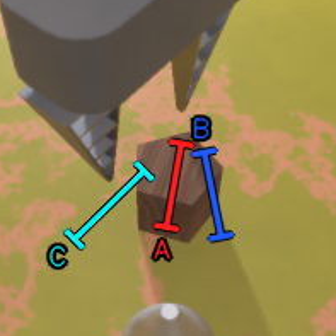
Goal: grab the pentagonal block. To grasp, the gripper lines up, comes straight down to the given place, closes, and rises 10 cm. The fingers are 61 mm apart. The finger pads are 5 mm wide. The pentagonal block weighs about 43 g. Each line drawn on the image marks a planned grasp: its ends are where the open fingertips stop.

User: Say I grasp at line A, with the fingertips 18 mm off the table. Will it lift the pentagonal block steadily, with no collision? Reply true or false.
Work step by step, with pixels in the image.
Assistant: Open fingertips: [166, 227] and [181, 143]
Way in: clear.
The fingers overlap it by 24 mm from their tips.
Width at the pads: 48 mm
Once gripped, the pads press on it head-on.
Weight: about 43 g
Center of mass: [174, 188], 1 mm horizontally from the middle of where it's gripped
The pads can hold that.
Answer: true
